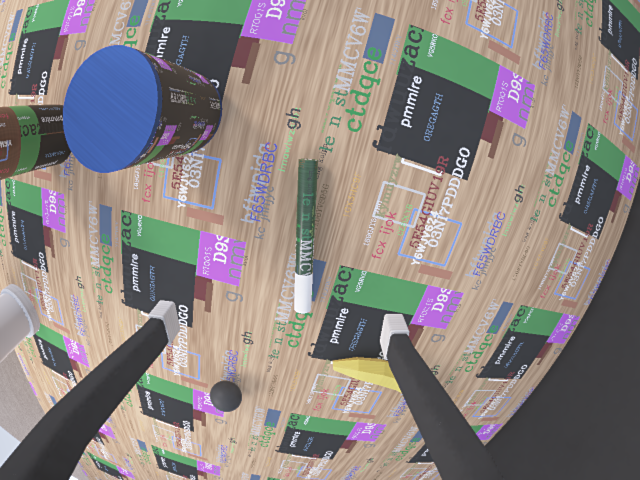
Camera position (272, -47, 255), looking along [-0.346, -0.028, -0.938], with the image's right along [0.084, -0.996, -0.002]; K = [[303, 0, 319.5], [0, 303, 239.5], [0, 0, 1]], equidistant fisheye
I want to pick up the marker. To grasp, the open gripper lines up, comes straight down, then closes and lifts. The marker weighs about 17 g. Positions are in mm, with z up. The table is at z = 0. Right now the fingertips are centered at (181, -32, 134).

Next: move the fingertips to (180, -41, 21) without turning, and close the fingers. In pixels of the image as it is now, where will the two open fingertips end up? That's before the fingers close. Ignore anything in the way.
(242, 242) and (367, 247)

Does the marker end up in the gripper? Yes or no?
No

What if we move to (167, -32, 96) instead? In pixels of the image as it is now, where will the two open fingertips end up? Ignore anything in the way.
(203, 300) and (367, 309)

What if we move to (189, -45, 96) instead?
(219, 273) and (393, 280)

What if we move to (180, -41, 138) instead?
(190, 325) and (399, 335)

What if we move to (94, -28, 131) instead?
(197, 412) and (349, 424)

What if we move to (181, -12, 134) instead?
(145, 310) and (341, 326)

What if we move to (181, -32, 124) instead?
(185, 305) and (378, 316)

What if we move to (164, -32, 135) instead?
(182, 341) and (376, 354)

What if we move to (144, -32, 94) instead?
(208, 327) and (361, 336)
